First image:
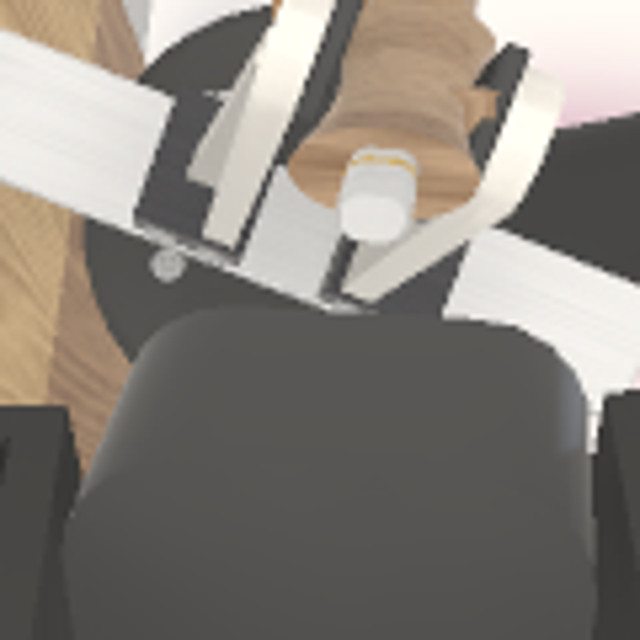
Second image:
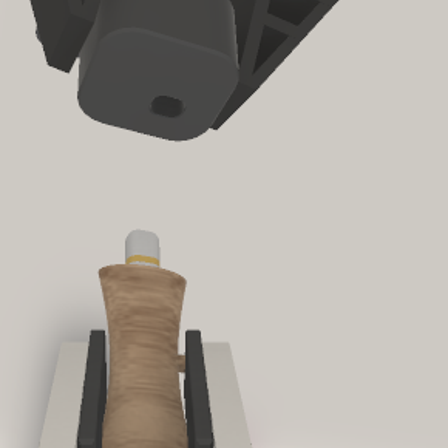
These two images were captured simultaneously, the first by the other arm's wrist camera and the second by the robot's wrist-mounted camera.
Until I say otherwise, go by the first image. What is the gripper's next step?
Twist the grasped part 3° clockwise, as seen from its back end. Move the grasped part 4.8 mm right. Then slide it straight in.
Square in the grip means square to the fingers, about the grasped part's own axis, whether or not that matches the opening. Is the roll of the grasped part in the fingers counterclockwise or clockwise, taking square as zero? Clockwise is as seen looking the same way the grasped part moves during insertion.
Clockwise
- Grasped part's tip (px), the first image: (372, 218)
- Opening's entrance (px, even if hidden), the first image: (409, 447)
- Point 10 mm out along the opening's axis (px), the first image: (420, 361)
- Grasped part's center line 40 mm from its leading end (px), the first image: (417, 37)
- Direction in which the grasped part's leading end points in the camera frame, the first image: [-0.18, 0.63, -0.76]
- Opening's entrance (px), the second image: (167, 107)
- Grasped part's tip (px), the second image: (142, 236)
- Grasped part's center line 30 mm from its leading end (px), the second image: (145, 404)
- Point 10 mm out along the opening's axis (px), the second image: (168, 149)
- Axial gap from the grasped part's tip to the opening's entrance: 29.8 mm
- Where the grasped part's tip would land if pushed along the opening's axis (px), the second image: (142, 102)
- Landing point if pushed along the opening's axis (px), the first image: (327, 435)
